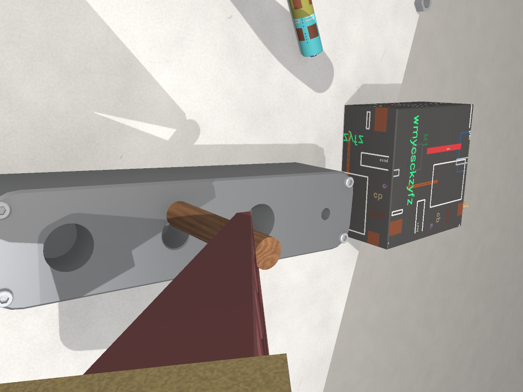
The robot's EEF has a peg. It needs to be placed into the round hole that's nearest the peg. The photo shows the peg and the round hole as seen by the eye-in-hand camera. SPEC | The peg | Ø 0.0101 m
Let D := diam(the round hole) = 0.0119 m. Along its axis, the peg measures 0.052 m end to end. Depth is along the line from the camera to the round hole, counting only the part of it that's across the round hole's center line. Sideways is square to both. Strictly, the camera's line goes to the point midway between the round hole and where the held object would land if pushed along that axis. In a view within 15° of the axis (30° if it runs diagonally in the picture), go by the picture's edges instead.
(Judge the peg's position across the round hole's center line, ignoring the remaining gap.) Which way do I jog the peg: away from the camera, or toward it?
away

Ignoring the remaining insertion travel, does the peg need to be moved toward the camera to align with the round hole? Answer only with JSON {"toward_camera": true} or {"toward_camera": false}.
{"toward_camera": false}

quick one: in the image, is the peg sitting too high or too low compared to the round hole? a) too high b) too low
a

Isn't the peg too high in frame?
Yes
